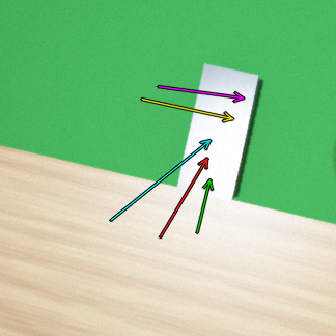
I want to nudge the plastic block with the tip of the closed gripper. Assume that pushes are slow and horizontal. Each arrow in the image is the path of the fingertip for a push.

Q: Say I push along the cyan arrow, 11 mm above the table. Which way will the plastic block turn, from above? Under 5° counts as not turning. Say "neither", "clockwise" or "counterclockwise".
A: counterclockwise
